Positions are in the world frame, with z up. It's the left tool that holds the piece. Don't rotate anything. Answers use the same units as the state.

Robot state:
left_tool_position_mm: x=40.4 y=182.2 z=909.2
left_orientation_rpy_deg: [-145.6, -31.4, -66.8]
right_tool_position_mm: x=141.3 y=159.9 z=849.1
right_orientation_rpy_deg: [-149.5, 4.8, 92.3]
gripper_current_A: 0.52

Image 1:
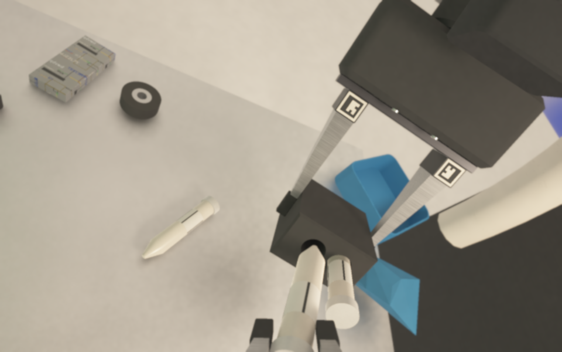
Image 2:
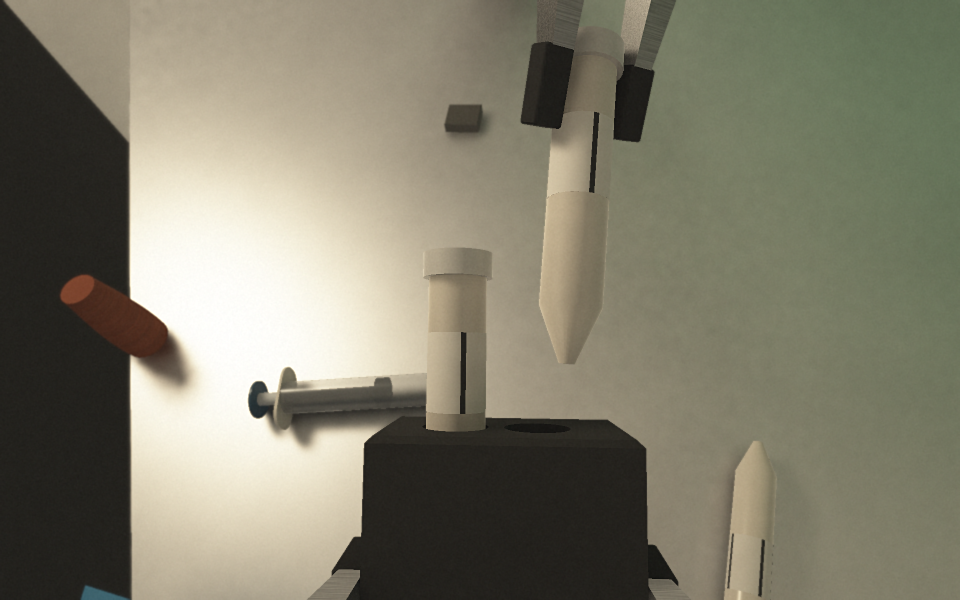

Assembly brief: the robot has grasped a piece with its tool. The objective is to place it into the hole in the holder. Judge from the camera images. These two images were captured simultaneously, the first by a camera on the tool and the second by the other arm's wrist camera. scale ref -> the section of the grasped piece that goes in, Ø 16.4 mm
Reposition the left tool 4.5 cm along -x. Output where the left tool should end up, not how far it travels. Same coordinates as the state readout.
x=-4.6 y=182.2 z=909.2
